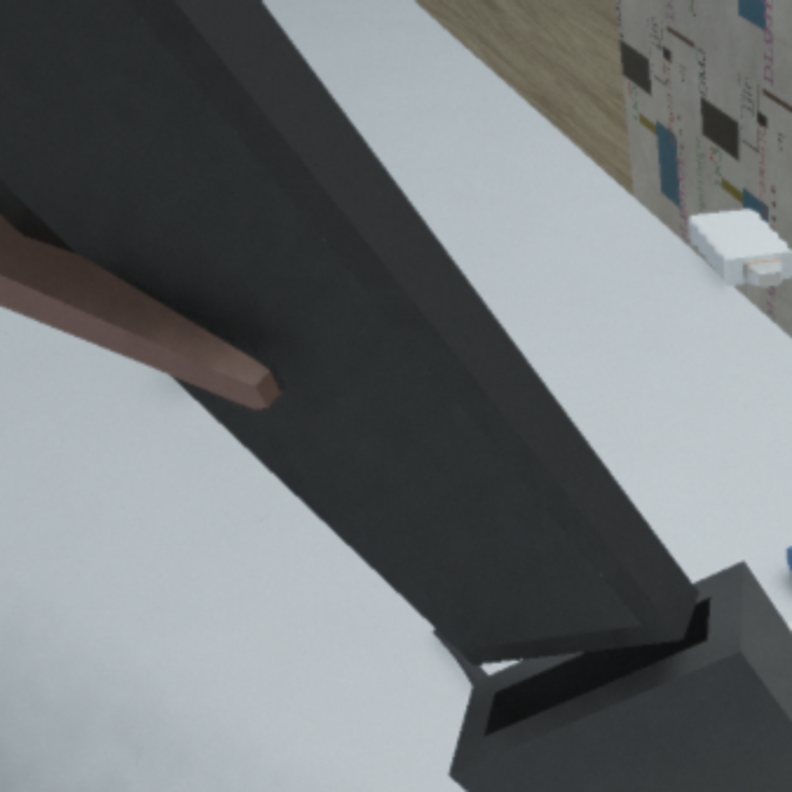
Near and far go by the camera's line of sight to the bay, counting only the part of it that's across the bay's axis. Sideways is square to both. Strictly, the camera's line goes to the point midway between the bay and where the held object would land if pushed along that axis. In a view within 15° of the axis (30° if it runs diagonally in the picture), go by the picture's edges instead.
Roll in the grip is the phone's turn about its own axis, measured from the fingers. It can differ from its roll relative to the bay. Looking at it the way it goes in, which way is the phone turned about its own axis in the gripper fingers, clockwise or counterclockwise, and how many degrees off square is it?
18° counterclockwise

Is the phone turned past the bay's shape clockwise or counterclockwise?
clockwise

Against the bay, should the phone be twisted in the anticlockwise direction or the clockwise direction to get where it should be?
anticlockwise

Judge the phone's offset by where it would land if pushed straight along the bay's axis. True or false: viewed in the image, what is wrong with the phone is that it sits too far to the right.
True

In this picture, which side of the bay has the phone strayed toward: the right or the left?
It has strayed toward the right.

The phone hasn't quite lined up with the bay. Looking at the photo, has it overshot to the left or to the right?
It has overshot to the right.

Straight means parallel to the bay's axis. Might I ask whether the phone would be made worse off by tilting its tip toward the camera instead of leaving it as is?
No
